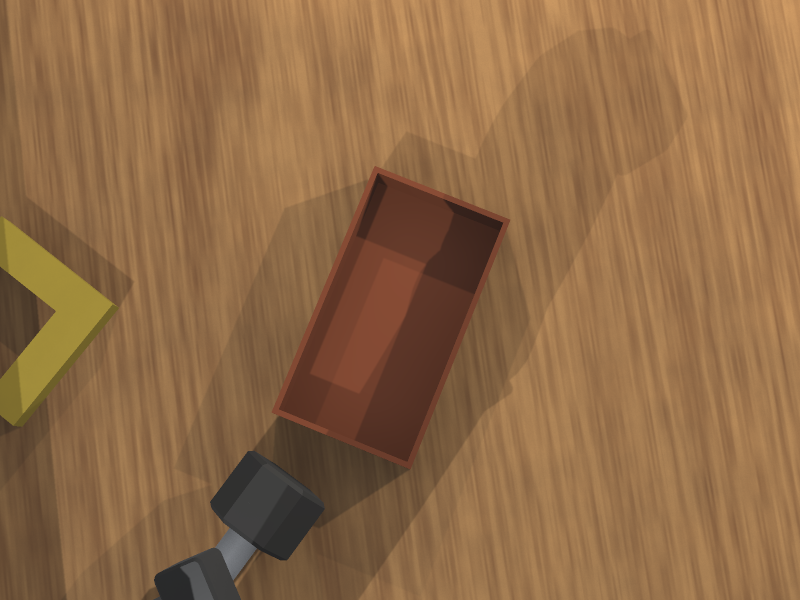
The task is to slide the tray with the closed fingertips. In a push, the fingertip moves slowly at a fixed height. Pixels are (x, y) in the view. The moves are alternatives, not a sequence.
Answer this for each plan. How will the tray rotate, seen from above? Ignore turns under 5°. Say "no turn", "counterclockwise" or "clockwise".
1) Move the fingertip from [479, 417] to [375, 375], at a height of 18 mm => clockwise
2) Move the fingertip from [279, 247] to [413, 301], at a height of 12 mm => clockwise
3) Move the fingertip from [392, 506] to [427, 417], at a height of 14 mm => counterclockwise
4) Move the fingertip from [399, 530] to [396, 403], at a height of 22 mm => no turn
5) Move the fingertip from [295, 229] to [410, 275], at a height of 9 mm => clockwise
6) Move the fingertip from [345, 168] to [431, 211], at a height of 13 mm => clockwise
